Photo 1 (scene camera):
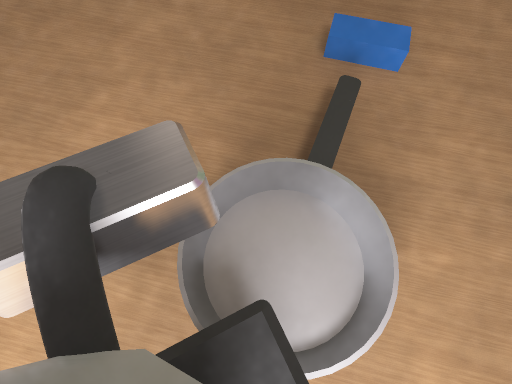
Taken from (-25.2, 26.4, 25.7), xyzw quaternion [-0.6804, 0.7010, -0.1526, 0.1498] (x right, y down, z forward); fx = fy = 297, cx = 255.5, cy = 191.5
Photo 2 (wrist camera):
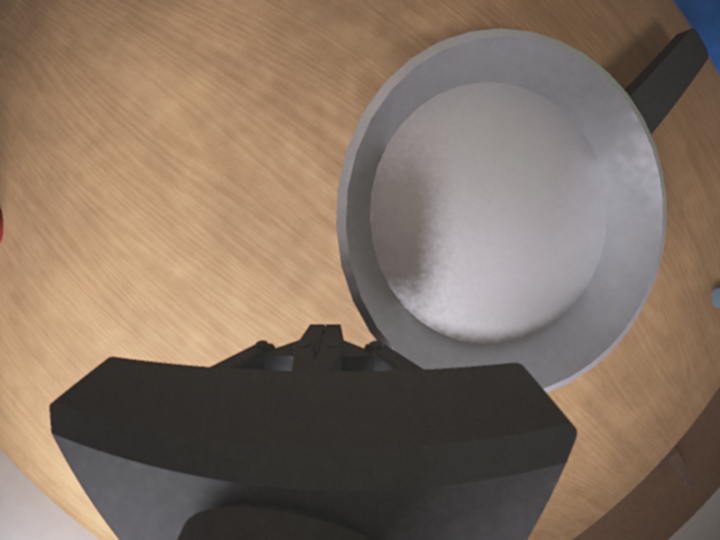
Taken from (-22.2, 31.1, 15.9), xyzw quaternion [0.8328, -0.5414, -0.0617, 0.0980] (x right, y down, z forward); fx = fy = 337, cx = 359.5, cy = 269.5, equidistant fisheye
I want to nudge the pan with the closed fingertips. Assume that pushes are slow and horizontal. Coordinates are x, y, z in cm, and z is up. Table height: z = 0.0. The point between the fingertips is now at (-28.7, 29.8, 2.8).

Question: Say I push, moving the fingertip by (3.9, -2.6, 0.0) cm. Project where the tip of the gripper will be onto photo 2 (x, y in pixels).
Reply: (420, 288)

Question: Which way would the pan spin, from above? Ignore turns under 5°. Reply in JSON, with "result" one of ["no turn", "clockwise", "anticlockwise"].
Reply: {"result": "no turn"}
